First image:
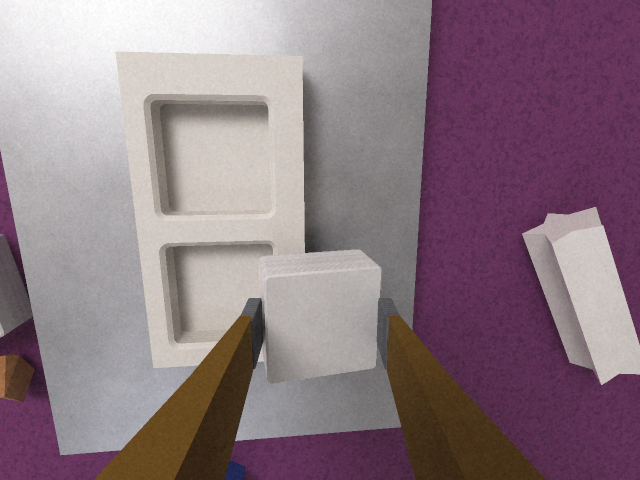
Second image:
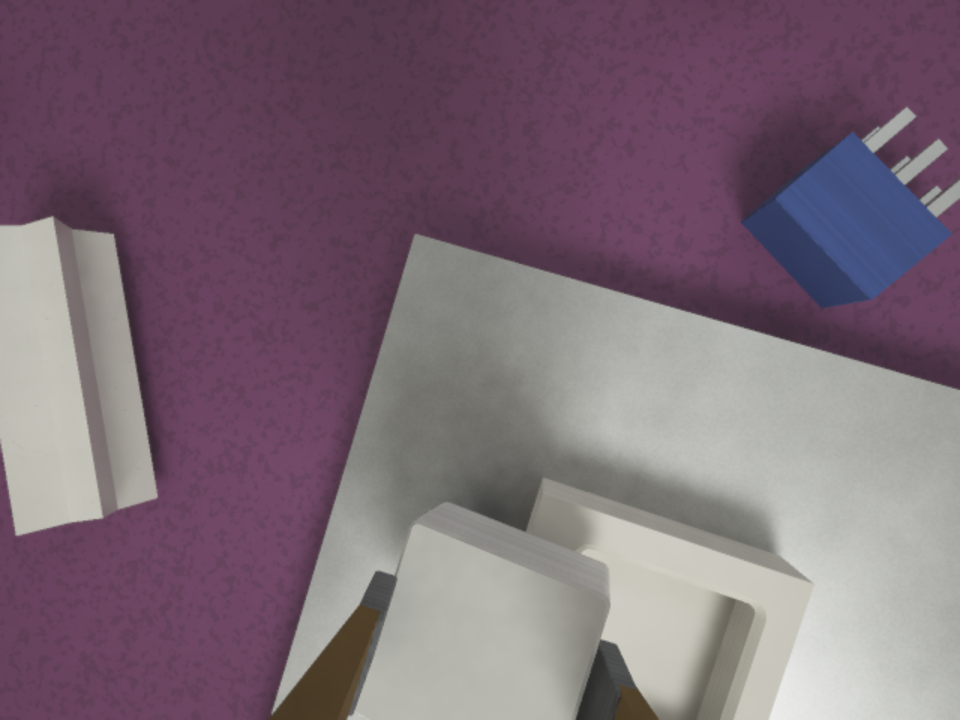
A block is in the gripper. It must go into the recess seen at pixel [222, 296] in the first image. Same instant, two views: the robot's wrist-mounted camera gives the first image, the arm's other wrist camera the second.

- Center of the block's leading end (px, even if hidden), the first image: (311,300)
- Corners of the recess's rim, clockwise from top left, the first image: (163,247), (272,244), (275,340), (173,346)
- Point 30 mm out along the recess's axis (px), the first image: (209,327)
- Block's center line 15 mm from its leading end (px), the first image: (319,316)
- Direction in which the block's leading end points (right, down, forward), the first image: [-0.24, -0.27, 0.93]
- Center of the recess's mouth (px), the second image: (643,663)
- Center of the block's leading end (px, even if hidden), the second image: (497,615)
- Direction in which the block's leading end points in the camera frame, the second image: [0.23, 0.08, 0.97]
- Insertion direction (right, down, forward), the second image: [0.11, -0.01, 0.99]
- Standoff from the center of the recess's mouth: 6.0 mm
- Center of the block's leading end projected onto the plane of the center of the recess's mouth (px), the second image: (498,604)
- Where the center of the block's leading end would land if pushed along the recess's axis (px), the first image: (310,295)
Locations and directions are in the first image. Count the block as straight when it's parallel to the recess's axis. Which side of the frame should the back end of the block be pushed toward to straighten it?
Left
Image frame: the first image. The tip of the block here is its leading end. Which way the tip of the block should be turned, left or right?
It should be turned to the right.
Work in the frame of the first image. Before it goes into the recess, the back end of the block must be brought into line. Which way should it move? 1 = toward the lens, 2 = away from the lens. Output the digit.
1
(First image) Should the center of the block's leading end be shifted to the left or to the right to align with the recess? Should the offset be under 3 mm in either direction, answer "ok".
Left
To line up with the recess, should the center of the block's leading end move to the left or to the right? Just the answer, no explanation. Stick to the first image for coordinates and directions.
Left
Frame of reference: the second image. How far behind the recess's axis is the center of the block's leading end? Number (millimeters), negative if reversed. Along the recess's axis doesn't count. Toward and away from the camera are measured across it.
-17.1
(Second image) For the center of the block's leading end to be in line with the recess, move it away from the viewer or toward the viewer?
Away
